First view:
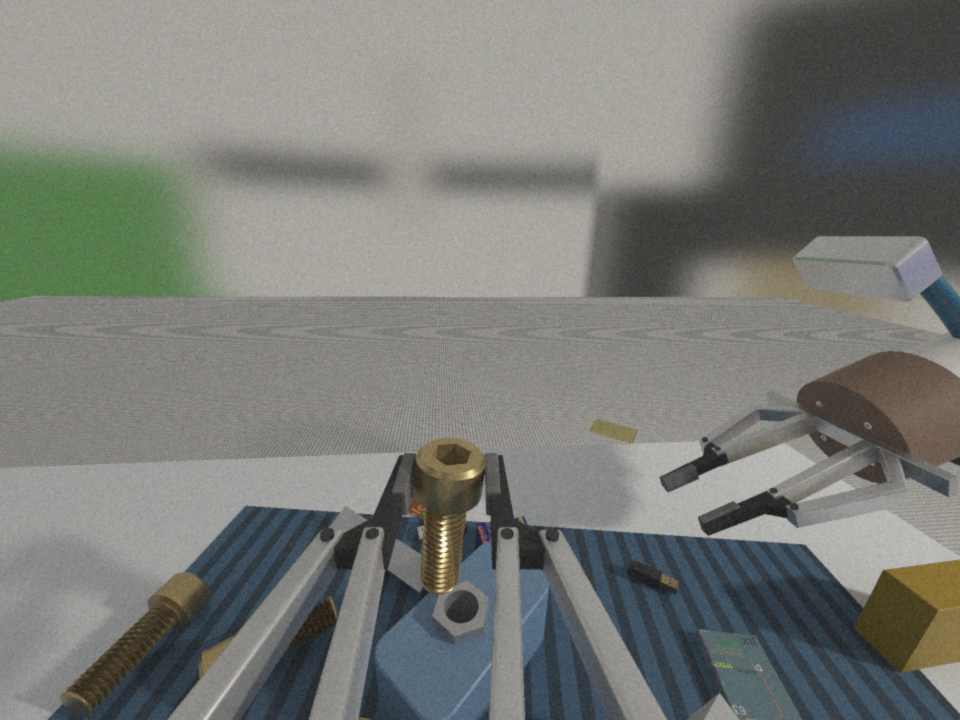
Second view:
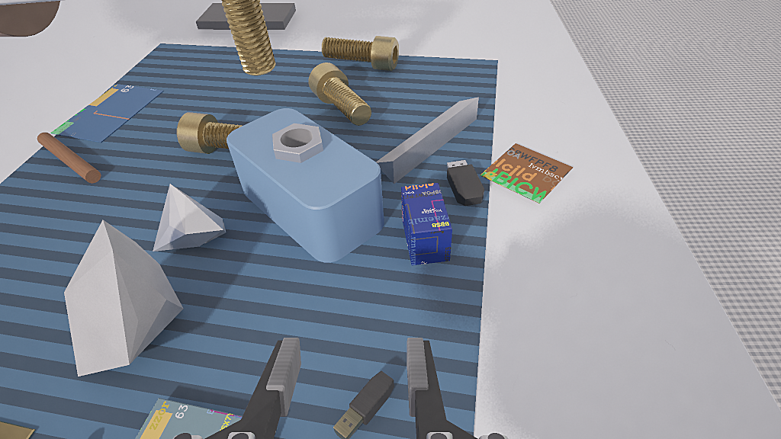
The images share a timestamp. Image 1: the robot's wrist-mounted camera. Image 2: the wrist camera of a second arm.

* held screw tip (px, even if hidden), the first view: (439, 577)
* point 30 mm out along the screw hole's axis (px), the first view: (461, 567)
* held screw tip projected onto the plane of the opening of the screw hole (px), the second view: (274, 127)

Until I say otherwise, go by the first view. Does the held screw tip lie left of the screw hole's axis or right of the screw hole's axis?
left

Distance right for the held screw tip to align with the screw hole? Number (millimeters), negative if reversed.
11.8
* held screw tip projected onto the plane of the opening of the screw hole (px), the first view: (440, 636)
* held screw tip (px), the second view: (259, 66)
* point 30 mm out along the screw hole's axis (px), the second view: (287, 95)

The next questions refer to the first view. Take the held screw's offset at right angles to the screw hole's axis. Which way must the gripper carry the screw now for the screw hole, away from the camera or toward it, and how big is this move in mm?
Away from the camera, 16.6 mm.

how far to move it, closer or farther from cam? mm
farther, 16.6 mm
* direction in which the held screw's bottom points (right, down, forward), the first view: [-0.11, 0.93, 0.34]
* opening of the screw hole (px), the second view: (296, 137)
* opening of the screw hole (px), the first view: (461, 606)

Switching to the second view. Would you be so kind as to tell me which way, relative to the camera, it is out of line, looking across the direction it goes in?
Away from the camera

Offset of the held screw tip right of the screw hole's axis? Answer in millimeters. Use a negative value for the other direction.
-12.2
